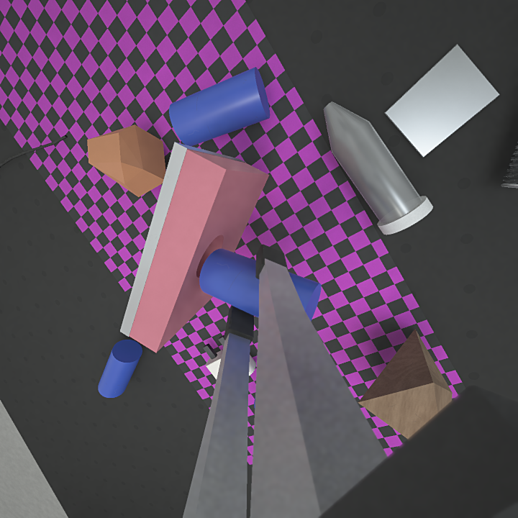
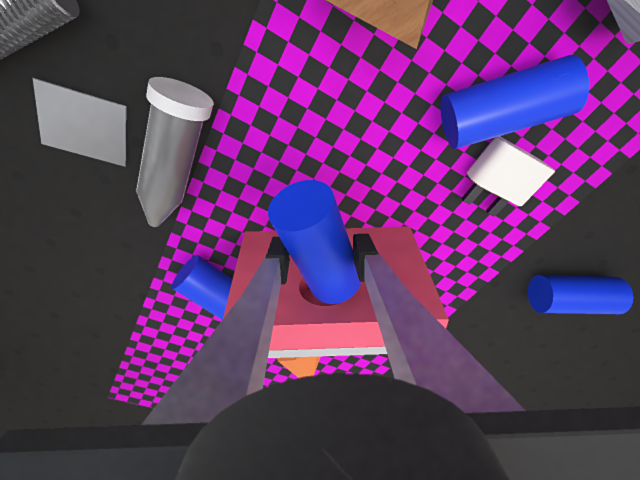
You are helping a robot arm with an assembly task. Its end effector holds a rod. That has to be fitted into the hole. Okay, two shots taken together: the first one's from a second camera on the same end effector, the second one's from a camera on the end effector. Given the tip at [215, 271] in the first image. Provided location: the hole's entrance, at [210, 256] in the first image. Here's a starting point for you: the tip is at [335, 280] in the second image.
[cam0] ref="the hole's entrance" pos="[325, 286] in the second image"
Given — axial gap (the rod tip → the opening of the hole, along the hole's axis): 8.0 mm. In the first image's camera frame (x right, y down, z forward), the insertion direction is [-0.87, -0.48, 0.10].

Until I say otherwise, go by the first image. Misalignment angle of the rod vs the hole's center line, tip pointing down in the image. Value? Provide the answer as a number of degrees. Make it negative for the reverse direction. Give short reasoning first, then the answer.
Tip at [215, 271]
50 mm back along its center line: [285, 299]
If it were straight, that would be at [283, 309]
The difference has a component of 9.6 px up in the image
At about 1.69 px/mm, that's 9.6 / 1.69 = 5.7 mm
Its rear end leans asin(5.7 / 50) = 7° that way, so its tip points down in the image
Answer: 7
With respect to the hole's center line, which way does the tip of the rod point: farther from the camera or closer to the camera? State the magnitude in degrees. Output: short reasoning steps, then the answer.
If it were straight, the rod would be seen about 77° from end-on
It's seen about 58° from end-on
Its rear end leans 77 - 58 = 19° closer to the camera, so its tip points farther from the camera
Answer: Farther, 19°
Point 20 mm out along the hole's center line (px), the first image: [237, 271]
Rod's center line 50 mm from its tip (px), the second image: [310, 225]
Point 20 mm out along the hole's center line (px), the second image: [324, 261]
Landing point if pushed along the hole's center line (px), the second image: [335, 290]
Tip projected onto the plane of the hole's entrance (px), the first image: [205, 265]
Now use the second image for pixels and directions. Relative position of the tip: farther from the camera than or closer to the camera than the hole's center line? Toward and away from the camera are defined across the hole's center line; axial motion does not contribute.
Closer
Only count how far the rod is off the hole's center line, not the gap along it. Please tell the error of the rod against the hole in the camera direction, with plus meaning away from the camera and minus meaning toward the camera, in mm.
-3.1 mm
